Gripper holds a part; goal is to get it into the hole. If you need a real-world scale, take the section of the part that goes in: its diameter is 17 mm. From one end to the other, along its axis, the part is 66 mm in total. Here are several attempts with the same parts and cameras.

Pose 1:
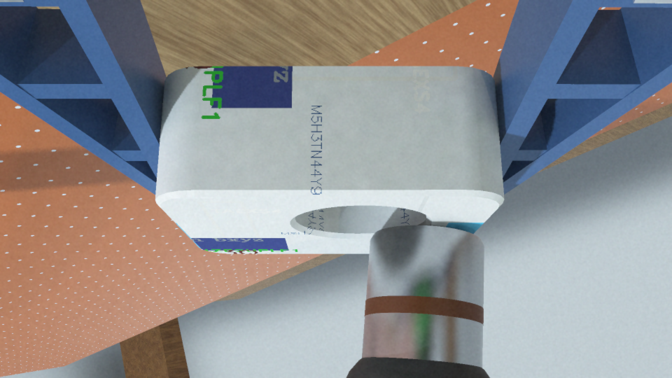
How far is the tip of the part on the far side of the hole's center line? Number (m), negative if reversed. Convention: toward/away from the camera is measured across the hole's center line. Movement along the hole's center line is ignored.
0.007
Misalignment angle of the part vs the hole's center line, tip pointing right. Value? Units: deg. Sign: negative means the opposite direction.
5
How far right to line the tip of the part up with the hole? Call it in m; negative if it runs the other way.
-0.010
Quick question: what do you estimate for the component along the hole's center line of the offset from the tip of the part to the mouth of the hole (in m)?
0.001 m

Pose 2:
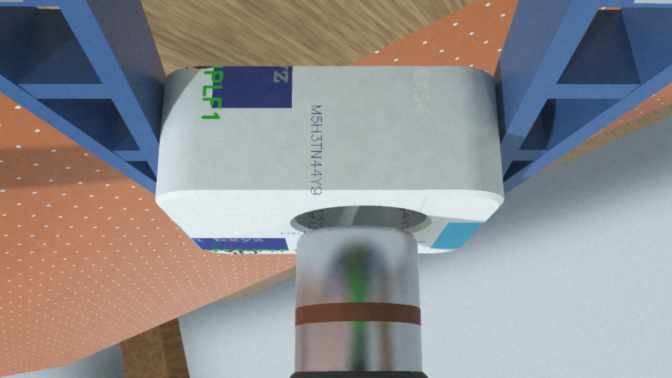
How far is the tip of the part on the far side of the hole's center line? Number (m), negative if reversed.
0.000
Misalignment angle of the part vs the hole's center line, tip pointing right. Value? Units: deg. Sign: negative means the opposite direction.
0
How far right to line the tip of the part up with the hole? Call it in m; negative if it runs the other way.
0.001
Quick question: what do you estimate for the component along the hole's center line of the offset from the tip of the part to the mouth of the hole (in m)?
0.002 m

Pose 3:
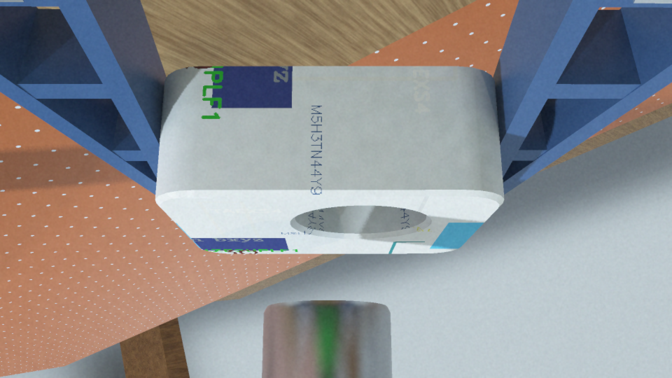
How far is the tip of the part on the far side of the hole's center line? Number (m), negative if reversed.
-0.001
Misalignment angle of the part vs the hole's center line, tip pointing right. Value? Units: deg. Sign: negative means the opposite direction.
0
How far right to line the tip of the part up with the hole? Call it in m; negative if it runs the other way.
0.005
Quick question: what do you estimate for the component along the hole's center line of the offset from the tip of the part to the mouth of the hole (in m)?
0.012 m

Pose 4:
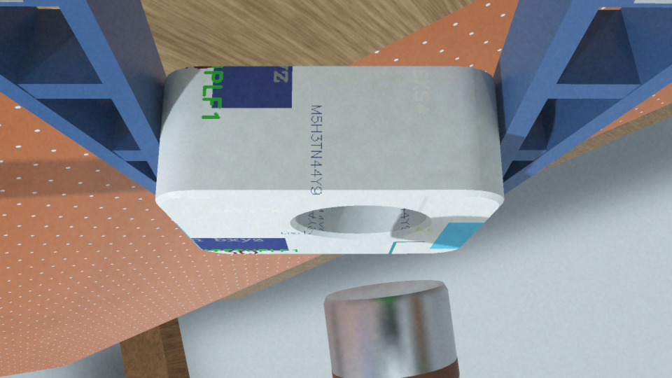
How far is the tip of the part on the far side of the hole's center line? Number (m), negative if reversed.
-0.001
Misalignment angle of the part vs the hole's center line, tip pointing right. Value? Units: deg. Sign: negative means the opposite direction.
-6
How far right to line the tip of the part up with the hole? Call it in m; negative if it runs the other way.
-0.003
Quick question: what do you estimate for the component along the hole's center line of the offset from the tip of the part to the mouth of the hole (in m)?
0.009 m

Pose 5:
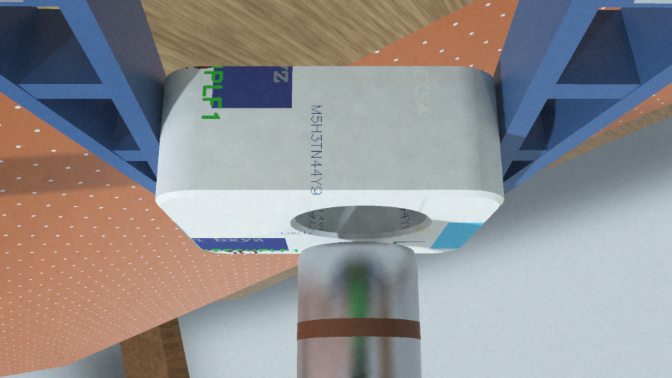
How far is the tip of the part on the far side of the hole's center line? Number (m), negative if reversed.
0.002
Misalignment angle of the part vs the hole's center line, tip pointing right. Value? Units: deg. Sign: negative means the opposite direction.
0
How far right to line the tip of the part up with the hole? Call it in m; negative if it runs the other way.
0.001
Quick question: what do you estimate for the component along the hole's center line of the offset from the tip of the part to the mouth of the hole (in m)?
0.004 m

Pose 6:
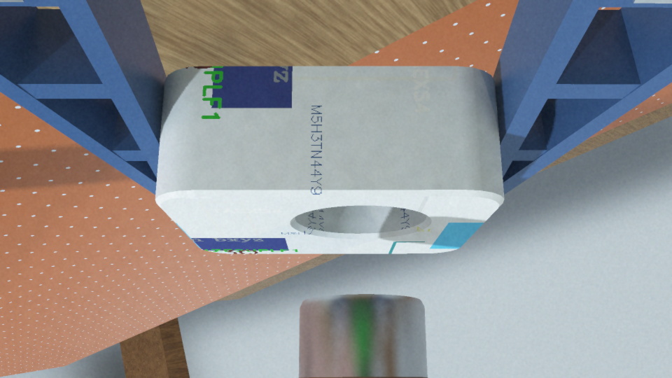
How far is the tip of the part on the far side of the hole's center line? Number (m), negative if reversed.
0.000
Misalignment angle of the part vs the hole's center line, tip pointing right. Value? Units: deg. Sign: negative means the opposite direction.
0
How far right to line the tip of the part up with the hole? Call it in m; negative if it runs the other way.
0.000
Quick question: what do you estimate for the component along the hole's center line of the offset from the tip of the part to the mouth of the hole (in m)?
0.011 m

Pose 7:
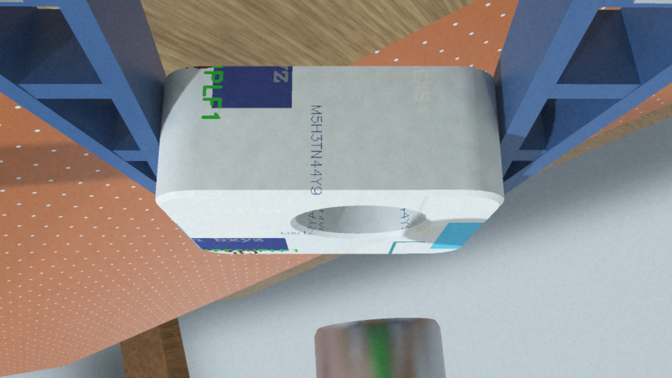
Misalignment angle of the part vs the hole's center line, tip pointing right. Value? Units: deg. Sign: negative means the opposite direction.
-4
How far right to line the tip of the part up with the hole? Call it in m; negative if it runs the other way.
-0.002
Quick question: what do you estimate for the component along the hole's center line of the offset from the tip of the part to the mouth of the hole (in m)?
0.014 m
